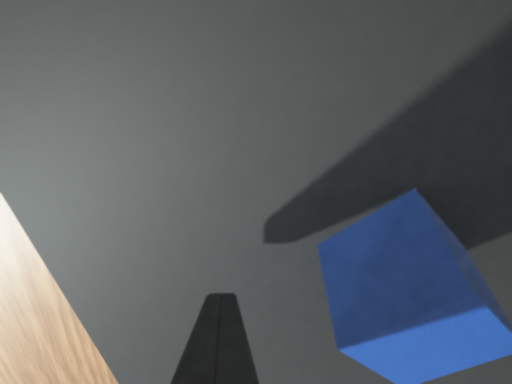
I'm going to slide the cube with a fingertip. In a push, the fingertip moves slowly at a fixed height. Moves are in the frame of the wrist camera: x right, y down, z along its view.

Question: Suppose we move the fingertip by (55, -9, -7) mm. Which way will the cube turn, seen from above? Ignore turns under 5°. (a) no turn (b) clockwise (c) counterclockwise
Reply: b

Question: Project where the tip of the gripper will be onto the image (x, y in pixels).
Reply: (418, 275)

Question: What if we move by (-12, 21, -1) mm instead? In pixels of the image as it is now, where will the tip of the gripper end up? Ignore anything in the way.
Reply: (181, 374)

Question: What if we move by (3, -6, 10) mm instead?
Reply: (233, 273)

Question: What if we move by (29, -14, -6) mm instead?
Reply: (324, 257)
